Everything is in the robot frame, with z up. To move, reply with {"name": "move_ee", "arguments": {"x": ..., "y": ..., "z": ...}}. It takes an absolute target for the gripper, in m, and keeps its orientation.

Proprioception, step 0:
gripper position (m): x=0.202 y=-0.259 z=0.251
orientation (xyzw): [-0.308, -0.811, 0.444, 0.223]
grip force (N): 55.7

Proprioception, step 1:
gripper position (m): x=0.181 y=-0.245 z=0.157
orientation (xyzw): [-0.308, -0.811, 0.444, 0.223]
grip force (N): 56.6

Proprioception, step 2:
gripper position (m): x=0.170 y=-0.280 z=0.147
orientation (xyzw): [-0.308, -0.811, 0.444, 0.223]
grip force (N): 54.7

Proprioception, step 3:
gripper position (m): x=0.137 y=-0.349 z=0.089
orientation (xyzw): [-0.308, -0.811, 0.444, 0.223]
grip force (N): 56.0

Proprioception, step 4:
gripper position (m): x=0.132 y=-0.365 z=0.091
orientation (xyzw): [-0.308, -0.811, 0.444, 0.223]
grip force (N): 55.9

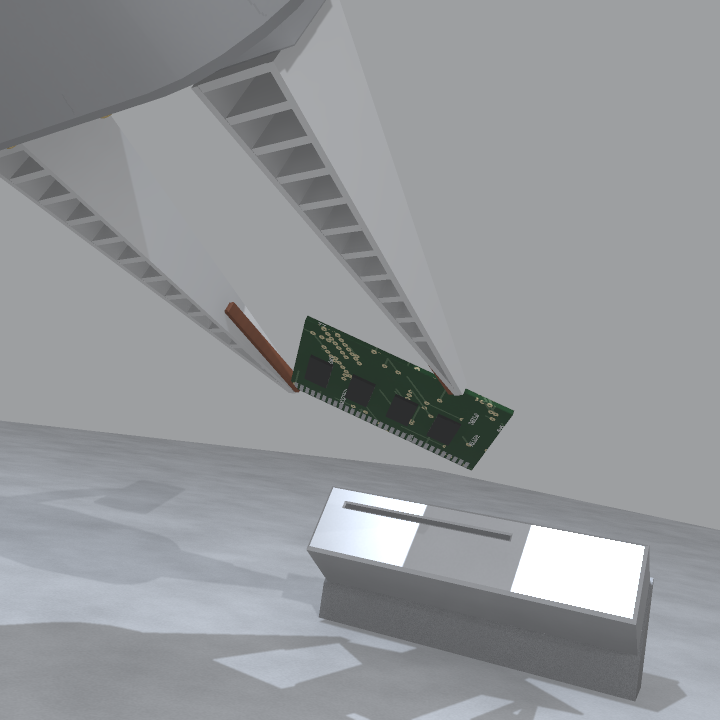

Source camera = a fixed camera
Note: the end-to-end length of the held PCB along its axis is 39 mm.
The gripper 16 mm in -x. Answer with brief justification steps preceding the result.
Now at x=0.132 y=-0.365 z=0.091
Move by x=-0.016 y=0.000 z=0.000
x: 0.132 - 0.016 = 0.116
y: -0.365 + 0.000 = -0.365
z: 0.091 + 0.000 = 0.091
Final answer: {"name": "move_ee", "arguments": {"x": 0.116, "y": -0.365, "z": 0.091}}
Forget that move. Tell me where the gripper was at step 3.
x=0.137 y=-0.349 z=0.089
